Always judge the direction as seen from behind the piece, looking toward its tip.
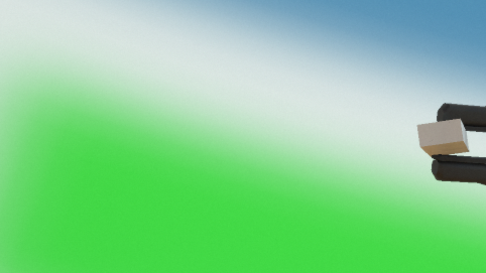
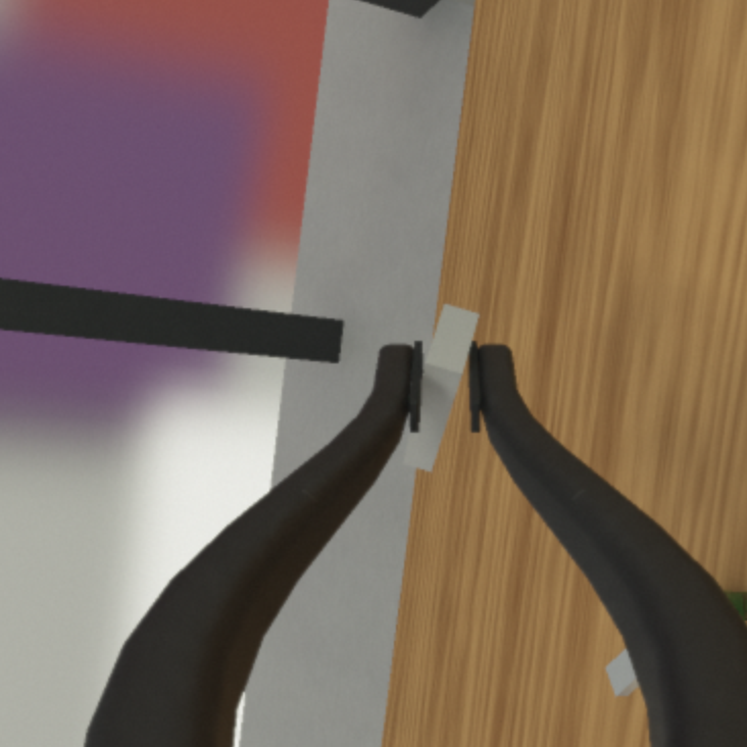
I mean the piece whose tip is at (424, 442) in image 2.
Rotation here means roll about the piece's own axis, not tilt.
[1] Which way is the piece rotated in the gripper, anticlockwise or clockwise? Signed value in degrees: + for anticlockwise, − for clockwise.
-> -14.5

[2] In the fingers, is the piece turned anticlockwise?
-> No
